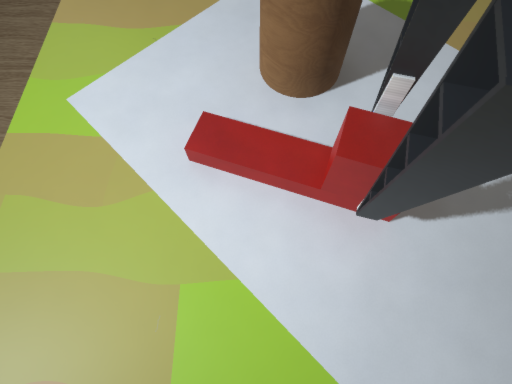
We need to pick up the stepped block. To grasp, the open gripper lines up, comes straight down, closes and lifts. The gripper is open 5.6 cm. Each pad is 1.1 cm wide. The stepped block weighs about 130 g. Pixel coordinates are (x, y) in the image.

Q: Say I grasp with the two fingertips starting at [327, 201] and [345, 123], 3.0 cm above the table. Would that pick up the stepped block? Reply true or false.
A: true
